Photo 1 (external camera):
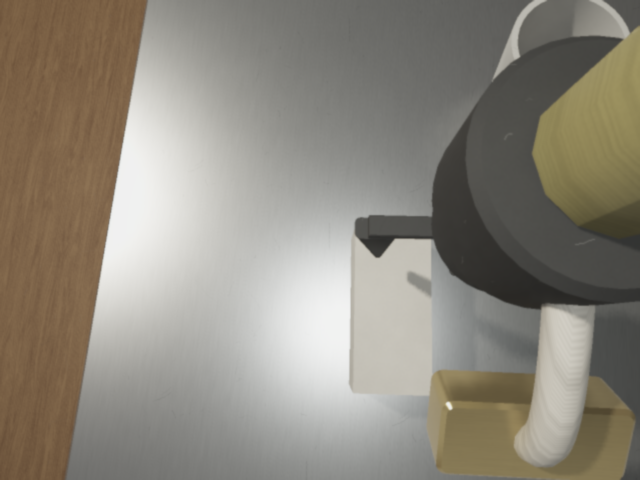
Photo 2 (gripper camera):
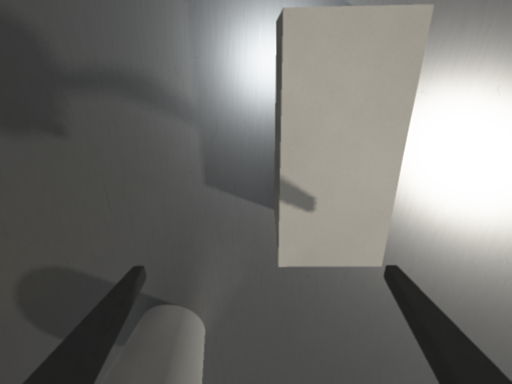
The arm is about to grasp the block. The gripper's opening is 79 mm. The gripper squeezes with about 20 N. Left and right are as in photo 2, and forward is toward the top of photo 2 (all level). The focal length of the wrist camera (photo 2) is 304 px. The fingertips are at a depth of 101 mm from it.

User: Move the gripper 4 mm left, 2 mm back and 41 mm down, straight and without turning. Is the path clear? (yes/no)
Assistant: no

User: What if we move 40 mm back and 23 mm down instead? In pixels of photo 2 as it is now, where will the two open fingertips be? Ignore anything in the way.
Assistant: (176, 308) and (350, 308)

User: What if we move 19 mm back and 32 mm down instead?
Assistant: (176, 258) and (351, 257)
